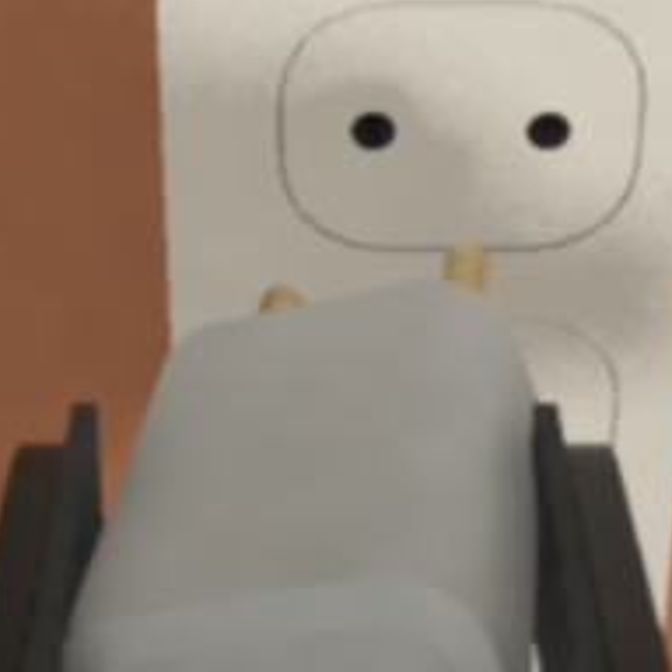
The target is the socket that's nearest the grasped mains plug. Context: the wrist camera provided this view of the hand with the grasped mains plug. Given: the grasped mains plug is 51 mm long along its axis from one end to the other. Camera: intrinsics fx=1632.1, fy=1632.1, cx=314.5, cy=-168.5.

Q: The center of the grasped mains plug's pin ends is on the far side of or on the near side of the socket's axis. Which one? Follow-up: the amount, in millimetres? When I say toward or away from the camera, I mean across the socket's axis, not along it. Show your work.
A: Leading end at (374, 281), socket at (460, 131)
Gap along the axis ≈ 21.9 mm
Pushed straight in, it lands at (367, 153)
Its miss has a component of 13.7 px to the far side
Scale that way ≈ 7.81 px/mm
Offset = 13.7 / 7.81 = 1.8 mm
Answer: 1.8 mm to the far side

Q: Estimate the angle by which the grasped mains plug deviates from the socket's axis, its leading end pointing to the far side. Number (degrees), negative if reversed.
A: 3

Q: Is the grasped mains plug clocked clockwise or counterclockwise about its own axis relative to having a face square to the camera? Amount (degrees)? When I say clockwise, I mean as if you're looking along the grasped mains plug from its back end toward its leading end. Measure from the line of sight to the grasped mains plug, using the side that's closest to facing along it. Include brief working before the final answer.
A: Across its leading end, its midline runs from (264, 305) to (488, 256)
Square to the camera, that would run from (257, 254) to (492, 308)
So it's rolled about 29° counterclockwise
Answer: 29 deg counterclockwise

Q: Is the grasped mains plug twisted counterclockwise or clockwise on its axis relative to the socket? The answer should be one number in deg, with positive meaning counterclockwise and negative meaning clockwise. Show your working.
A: Across its leading end, its midline runs from (264, 305) to (488, 256)
Matched to the socket, that would run from (256, 269) to (494, 293)
So it's rolled about 21° counterclockwise
Answer: 21

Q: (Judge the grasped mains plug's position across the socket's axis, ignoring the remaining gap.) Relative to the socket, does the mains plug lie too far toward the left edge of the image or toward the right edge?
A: It lies too far toward the left edge.

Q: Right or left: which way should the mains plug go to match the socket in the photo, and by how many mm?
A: Right, 10.3 mm

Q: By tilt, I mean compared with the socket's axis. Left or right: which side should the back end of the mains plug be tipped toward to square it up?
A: Right

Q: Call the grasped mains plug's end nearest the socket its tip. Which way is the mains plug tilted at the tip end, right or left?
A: Right

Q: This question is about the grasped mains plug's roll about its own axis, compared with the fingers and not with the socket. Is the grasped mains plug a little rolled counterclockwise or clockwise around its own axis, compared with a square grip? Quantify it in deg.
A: 21 deg counterclockwise

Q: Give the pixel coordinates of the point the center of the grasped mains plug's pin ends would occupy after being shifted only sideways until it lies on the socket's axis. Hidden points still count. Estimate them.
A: (479, 257)

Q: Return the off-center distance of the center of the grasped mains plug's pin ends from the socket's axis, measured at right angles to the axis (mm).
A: 10.5
